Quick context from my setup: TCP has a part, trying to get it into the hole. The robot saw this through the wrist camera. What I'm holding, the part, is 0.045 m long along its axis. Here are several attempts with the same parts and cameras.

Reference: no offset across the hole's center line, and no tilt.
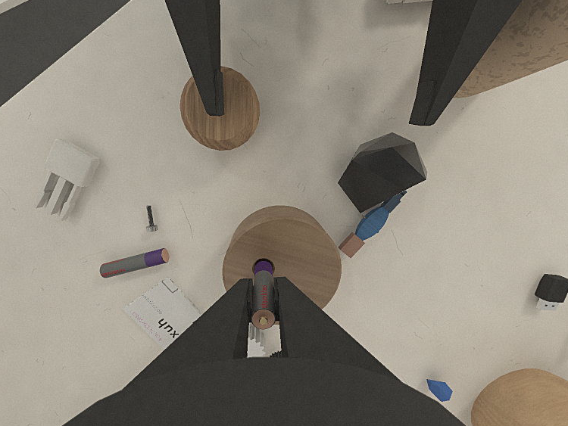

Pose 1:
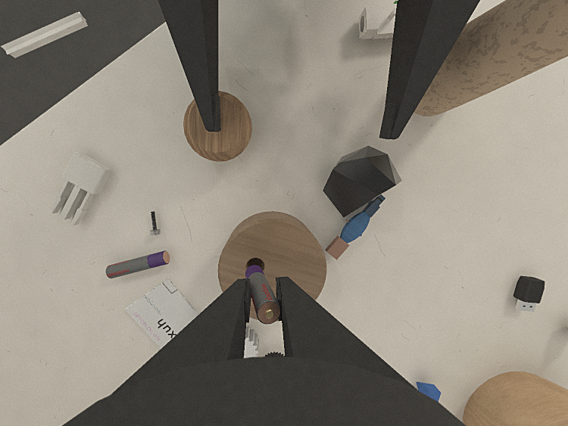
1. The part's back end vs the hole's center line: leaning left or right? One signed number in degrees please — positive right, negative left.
11
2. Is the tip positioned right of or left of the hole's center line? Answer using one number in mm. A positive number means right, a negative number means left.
-0.5
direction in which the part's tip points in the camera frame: [-0.23, -0.10, 0.97]

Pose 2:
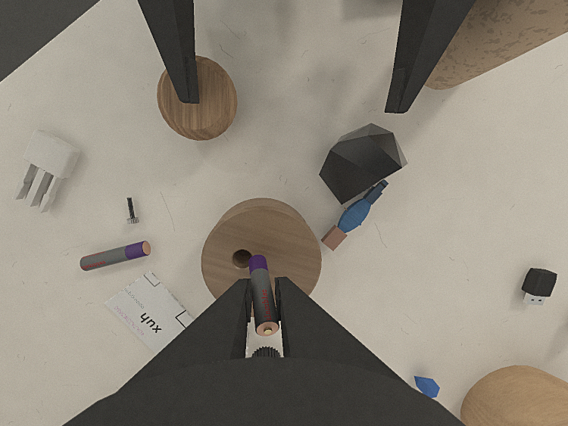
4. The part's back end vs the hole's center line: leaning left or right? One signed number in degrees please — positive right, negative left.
9
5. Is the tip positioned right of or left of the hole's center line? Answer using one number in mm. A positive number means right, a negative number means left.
8.9
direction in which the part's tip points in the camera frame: [-0.16, -0.46, 0.87]

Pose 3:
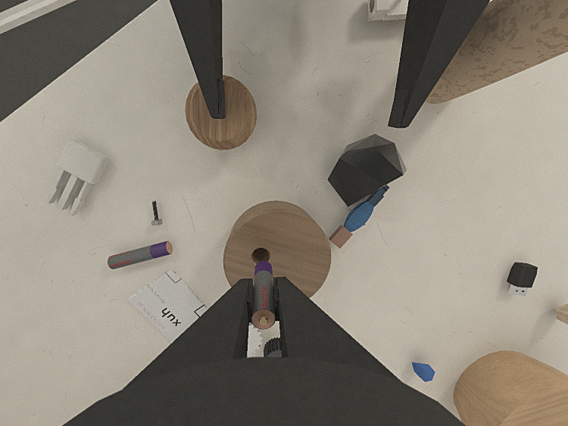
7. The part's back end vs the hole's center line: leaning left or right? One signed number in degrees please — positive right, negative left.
-1
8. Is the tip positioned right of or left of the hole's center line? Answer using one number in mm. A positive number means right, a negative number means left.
1.4
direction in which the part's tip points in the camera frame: [-0.04, -0.22, 0.97]

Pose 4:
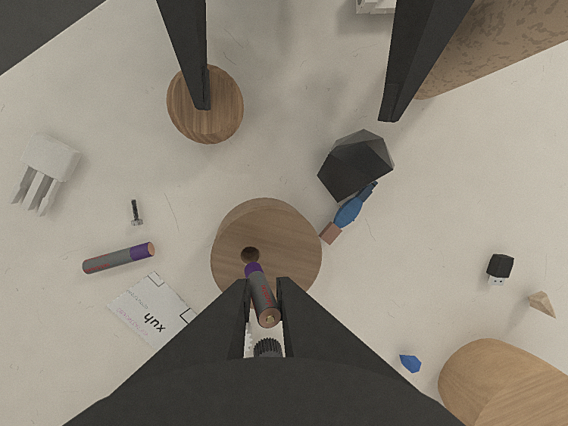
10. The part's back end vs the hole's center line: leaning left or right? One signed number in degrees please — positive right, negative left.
7
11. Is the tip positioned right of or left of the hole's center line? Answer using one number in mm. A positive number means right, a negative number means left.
0.9
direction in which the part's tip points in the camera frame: [-0.25, -0.21, 0.95]

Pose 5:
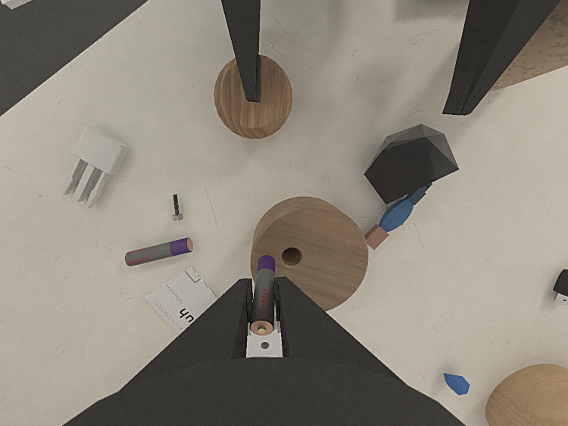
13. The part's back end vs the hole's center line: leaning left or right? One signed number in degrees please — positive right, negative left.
-5
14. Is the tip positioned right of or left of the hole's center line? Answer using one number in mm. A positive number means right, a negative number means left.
-15.2
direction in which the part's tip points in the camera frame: [0.02, -0.43, 0.90]

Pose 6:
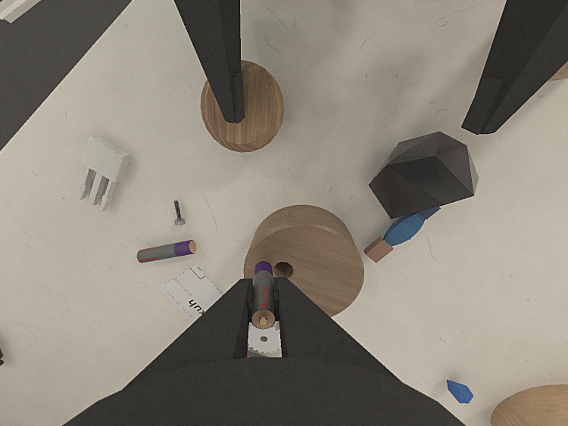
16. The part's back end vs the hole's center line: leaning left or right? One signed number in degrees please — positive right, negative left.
7
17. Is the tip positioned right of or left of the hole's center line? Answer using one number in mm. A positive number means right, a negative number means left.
-12.0
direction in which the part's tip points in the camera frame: [-0.04, -0.22, 0.97]

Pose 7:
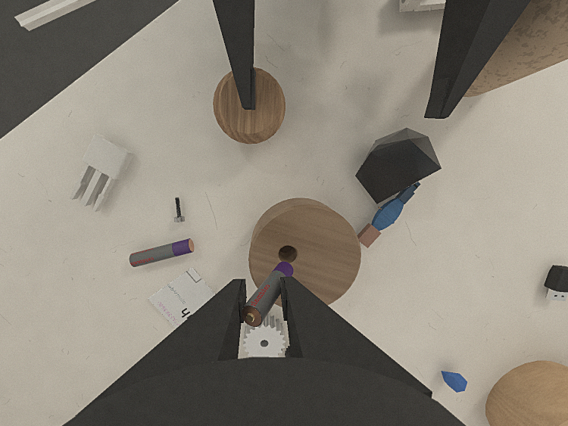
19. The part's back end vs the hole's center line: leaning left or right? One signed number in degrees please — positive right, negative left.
-24
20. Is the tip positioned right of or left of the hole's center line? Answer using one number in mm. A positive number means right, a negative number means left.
-3.5
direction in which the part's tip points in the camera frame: [0.37, -0.21, 0.90]
